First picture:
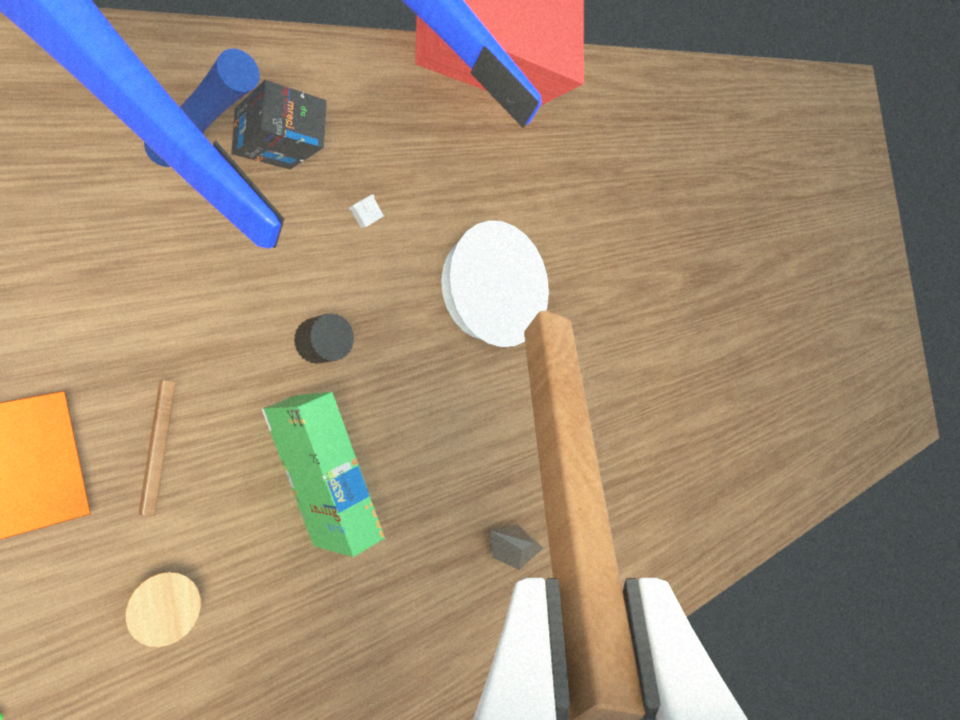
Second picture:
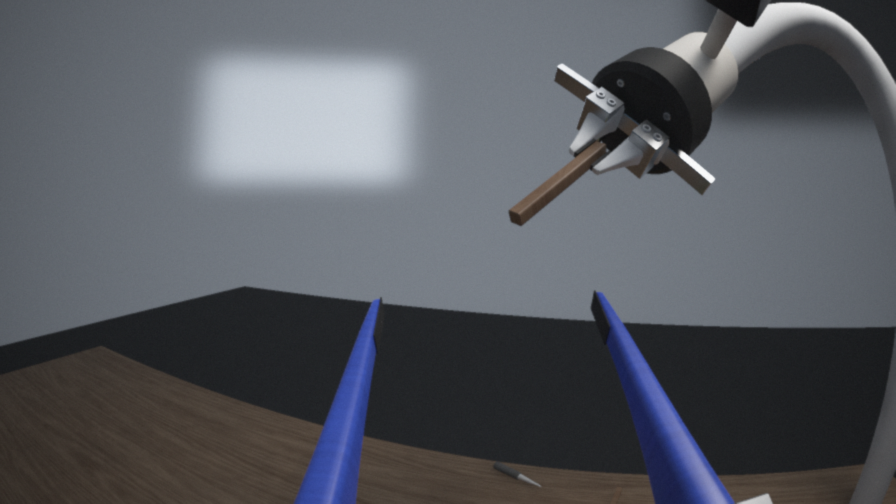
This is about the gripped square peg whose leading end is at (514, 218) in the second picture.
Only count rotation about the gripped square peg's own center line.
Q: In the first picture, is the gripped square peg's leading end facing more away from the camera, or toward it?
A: away
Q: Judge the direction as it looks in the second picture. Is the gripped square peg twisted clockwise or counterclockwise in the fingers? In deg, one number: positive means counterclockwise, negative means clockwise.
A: 27
